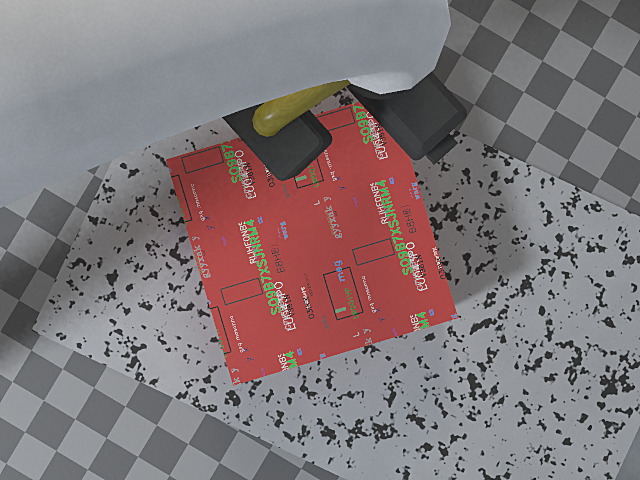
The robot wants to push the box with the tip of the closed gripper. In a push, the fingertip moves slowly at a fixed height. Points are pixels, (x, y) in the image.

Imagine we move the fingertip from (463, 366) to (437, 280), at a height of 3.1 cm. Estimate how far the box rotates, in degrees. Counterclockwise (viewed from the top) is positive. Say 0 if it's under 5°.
17
